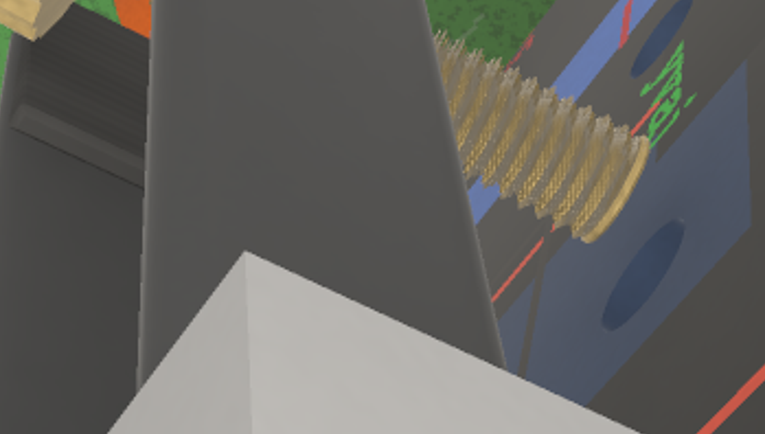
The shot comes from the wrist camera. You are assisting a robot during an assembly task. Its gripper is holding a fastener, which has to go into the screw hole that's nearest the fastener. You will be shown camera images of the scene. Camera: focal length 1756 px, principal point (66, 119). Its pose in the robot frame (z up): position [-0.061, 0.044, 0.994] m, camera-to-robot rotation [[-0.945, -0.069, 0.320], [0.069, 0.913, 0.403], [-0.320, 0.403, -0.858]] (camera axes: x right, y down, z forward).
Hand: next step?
Swing the fastener's rear end 4° toward the top of the picture and 3° nearer to the camera, pivoting on its leading end. Shift the fastener 4 mm toward the bottom of the picture and 3 mm nearer to the camera. Then guide it straight in.
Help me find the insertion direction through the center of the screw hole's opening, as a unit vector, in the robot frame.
[-0.85, 0.53, 0.00]
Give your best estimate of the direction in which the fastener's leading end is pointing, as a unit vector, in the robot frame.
[-0.89, 0.46, 0.01]
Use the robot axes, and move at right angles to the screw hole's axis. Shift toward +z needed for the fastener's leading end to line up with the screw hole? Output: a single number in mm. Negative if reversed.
4
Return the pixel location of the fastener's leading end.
(619, 192)
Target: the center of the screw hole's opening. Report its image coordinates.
(642, 275)
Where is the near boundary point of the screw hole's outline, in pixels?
(657, 286)
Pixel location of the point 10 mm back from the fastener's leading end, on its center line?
(478, 115)
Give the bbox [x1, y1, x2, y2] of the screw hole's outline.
[601, 218, 684, 332]
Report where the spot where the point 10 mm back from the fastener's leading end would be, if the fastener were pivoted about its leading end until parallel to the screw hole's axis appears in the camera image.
(485, 106)
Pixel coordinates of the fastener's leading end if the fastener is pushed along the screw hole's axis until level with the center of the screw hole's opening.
(665, 221)
